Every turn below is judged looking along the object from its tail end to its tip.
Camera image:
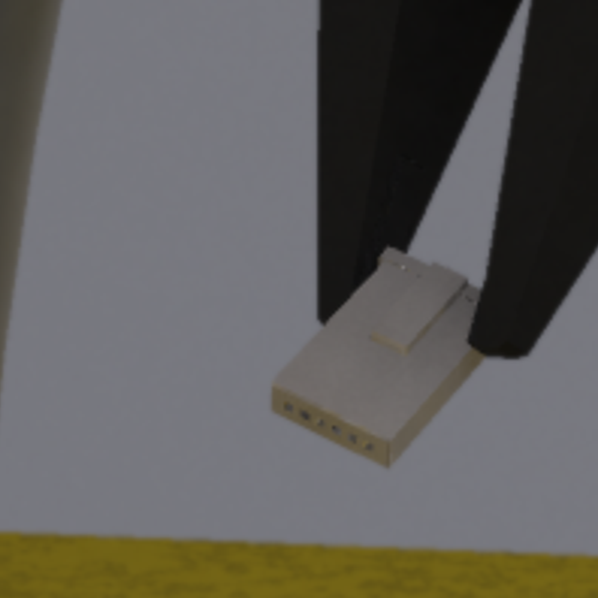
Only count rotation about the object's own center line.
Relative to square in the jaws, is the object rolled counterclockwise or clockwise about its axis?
counterclockwise
